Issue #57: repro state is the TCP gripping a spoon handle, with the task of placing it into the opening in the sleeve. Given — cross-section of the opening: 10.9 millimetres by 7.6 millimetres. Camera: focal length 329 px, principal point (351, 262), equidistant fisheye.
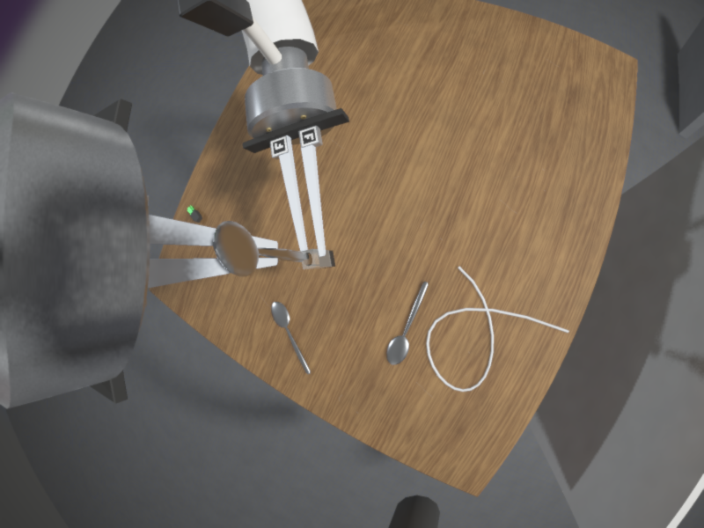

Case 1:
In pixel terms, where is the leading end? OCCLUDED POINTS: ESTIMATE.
(302, 257)

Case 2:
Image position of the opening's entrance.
(307, 259)

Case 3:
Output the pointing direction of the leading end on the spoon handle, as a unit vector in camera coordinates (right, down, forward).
[0.18, 0.03, 0.98]

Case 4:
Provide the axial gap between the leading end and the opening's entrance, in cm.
1.41 cm

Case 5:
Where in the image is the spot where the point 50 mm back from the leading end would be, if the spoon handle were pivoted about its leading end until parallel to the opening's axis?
(268, 256)

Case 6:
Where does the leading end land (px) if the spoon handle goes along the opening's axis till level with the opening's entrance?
(309, 257)

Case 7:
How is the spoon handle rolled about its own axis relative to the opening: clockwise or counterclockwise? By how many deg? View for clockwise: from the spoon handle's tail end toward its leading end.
Counterclockwise, 3.7°

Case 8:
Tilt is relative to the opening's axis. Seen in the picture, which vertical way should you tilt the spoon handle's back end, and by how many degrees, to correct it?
Down, 1.8°

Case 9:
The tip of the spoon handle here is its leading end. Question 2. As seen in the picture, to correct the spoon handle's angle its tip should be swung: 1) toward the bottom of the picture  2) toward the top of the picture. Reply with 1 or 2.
2

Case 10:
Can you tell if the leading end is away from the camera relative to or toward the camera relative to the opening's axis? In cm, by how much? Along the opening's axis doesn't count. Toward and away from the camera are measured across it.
Toward, 0.15 cm

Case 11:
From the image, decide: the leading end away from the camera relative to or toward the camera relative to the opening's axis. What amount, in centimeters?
Toward, 0.15 cm

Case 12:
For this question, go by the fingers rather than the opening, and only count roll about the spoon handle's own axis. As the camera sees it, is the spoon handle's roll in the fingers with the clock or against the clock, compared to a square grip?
against the clock

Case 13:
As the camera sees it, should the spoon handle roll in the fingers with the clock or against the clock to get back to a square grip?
with the clock

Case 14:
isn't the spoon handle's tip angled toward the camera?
no

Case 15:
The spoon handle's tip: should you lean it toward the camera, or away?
toward
